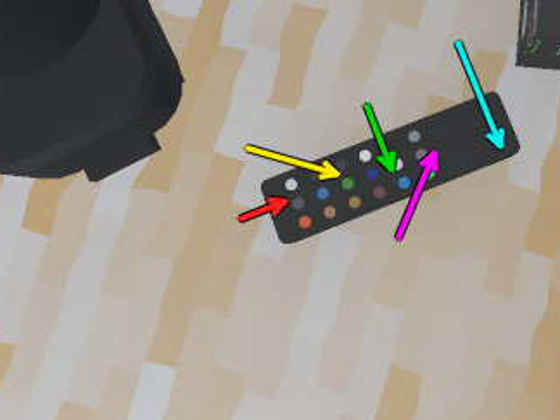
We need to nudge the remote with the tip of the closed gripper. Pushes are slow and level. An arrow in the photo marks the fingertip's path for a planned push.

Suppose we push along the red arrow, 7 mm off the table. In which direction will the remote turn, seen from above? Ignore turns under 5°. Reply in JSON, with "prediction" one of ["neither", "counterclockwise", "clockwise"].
{"prediction": "neither"}
